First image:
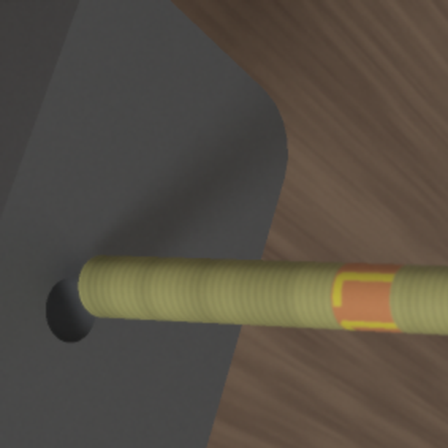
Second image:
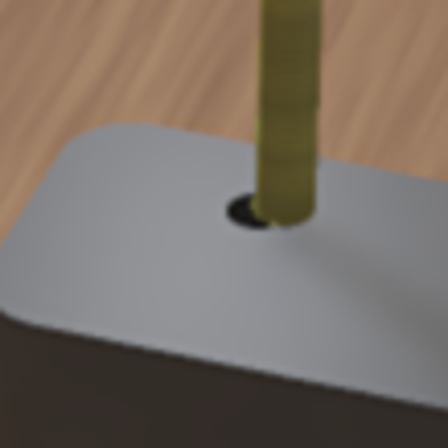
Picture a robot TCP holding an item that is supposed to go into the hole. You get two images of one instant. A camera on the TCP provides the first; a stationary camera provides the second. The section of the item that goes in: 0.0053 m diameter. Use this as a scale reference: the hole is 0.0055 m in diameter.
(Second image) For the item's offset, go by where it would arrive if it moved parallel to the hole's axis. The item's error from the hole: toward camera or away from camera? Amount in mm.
Toward camera, 1.6 mm.
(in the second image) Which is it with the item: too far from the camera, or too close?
Too close to the camera, 1.6 mm.
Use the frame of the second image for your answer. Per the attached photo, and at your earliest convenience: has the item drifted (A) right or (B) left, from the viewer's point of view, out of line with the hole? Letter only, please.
A
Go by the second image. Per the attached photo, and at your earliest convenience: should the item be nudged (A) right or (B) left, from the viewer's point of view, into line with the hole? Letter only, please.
B
